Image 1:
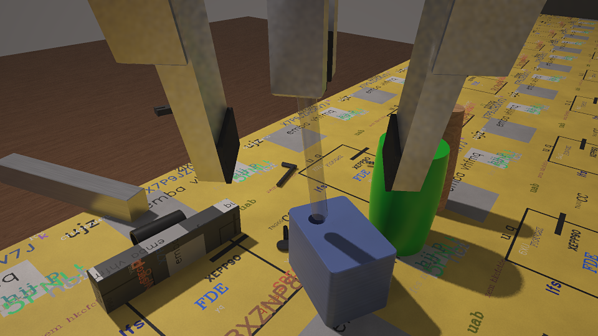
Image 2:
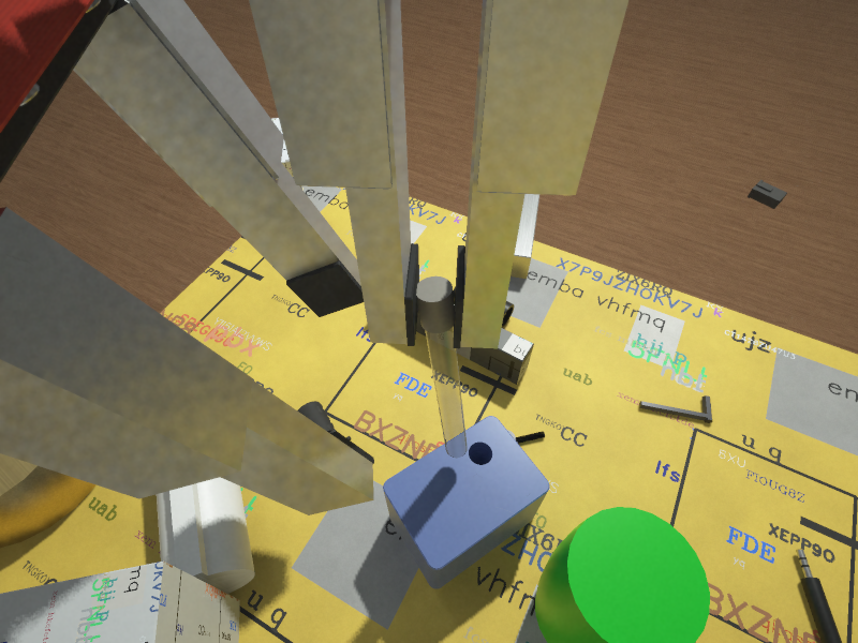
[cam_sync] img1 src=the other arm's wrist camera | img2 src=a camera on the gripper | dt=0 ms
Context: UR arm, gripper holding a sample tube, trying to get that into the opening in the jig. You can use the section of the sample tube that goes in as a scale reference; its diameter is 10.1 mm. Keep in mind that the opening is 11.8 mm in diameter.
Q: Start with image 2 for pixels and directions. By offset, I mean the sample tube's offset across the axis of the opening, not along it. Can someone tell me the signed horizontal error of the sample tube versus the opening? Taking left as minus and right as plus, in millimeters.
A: -11.5 mm

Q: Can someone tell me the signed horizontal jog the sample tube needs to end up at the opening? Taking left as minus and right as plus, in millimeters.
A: +11.5 mm

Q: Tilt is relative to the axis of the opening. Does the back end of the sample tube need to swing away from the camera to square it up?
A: No

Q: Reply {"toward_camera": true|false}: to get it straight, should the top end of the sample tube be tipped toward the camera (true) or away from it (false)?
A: {"toward_camera": true}

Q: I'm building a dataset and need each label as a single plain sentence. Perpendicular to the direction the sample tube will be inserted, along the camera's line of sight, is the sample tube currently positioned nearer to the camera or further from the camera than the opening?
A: It is positioned nearer to the camera.

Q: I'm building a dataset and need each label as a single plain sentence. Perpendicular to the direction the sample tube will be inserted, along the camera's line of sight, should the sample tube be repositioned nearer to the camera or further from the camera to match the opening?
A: It should be repositioned further from the camera.

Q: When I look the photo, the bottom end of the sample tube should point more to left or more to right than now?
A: left
